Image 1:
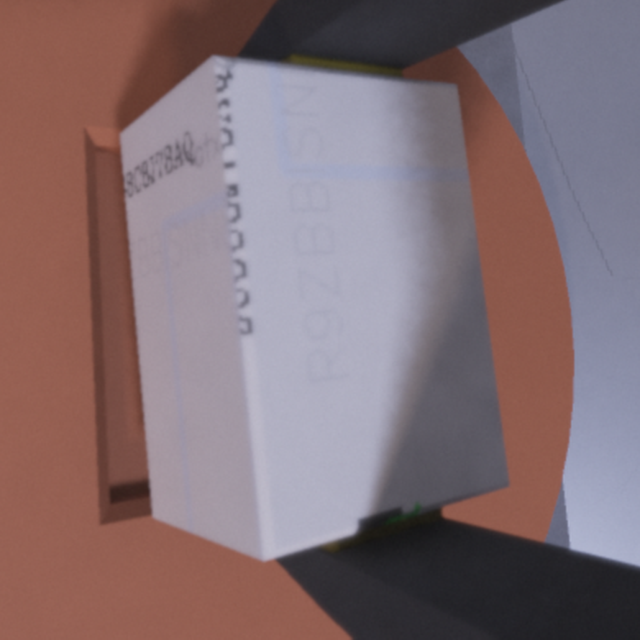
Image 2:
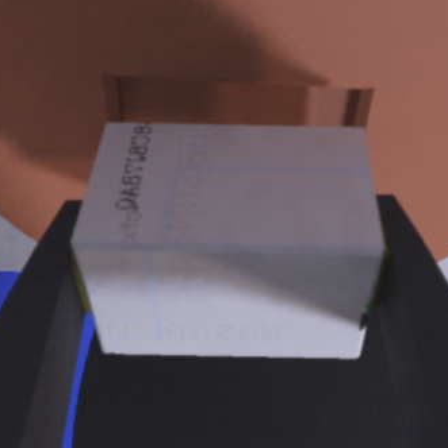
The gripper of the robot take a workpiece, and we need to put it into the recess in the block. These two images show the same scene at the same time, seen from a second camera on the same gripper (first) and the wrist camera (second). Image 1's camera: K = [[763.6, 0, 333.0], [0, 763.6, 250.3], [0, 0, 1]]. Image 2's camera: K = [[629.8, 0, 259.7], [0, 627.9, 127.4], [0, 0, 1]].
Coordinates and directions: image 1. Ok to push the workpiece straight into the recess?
No. Turn the workpiece 2° clockwise, as seen from its back end. Then push it straight in.
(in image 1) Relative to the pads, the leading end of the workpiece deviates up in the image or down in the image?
Down
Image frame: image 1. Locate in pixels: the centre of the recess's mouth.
(220, 313)
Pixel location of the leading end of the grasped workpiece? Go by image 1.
(248, 311)
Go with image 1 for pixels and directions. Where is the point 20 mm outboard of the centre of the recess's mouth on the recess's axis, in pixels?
(291, 300)
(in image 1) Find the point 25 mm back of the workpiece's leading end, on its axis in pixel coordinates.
(357, 291)
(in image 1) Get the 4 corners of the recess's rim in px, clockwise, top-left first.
(99, 141), (305, 158), (328, 466), (114, 506)
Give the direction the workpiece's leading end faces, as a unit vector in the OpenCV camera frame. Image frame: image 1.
[-0.55, 0.15, 0.82]
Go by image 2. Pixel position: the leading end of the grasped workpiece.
(236, 181)
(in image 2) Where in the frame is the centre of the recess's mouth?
(236, 150)
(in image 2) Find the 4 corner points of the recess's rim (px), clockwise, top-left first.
(113, 82), (362, 95), (339, 208), (127, 198)
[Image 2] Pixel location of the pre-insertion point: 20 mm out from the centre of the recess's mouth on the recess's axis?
(231, 225)
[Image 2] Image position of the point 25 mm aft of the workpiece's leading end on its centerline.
(230, 289)
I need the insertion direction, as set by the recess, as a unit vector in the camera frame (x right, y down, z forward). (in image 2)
[0.01, -0.66, 0.75]
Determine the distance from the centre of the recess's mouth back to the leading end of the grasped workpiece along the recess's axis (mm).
8.8 mm
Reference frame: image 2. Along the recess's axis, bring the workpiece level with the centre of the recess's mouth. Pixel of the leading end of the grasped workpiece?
(238, 151)
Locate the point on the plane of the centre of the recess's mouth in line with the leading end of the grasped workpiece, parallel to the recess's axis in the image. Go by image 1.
(219, 316)
